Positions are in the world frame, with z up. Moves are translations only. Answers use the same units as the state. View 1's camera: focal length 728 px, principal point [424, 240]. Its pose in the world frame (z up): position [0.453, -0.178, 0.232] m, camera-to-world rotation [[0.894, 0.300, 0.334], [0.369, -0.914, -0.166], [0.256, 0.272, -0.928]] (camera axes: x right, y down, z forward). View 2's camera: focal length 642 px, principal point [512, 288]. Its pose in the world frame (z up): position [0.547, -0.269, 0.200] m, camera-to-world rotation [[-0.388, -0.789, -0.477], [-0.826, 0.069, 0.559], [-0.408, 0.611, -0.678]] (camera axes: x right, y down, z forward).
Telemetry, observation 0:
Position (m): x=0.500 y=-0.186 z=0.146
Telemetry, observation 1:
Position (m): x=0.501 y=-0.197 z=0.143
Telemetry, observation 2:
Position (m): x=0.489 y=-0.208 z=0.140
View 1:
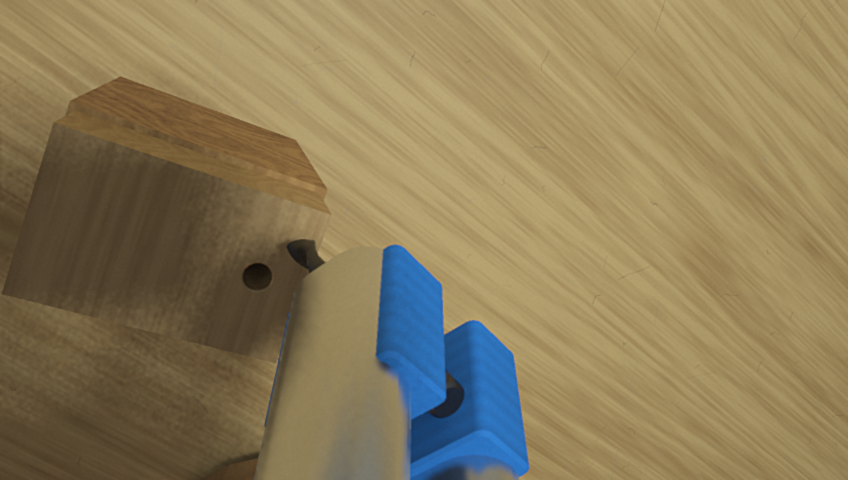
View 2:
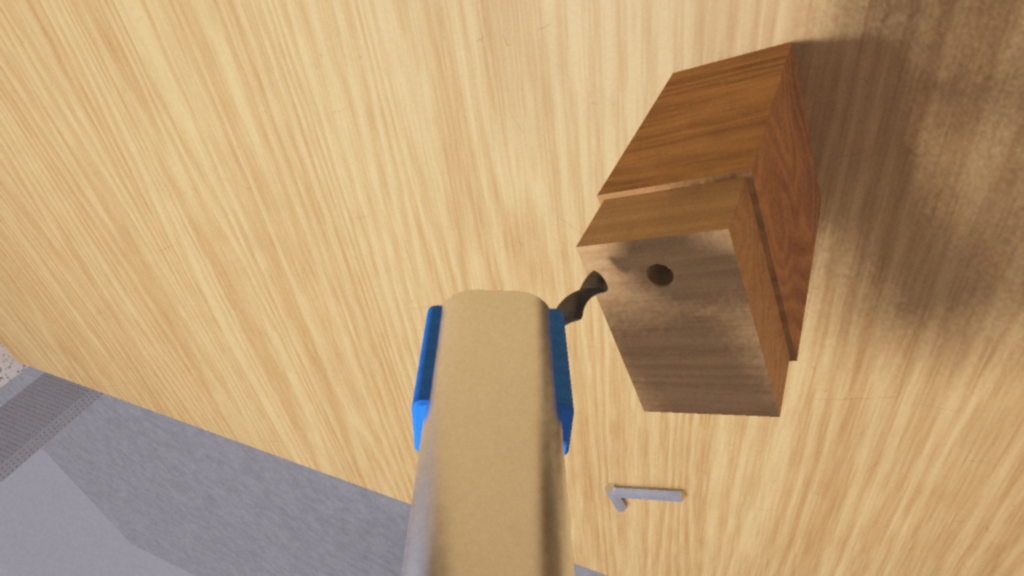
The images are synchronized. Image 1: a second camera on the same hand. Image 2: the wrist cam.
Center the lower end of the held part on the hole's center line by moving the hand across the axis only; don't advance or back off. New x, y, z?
x=0.485 y=-0.218 z=0.140
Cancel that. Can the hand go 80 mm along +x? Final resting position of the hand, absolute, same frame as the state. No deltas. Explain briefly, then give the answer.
Now at x=0.489 y=-0.208 z=0.140
Move by x=0.080 y=0.000 z=0.000
x: 0.489 + 0.080 = 0.569
y: -0.208 + 0.000 = -0.208
z: 0.140 + 0.000 = 0.140
Final answer: x=0.569 y=-0.208 z=0.140
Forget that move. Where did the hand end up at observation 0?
x=0.500 y=-0.186 z=0.146
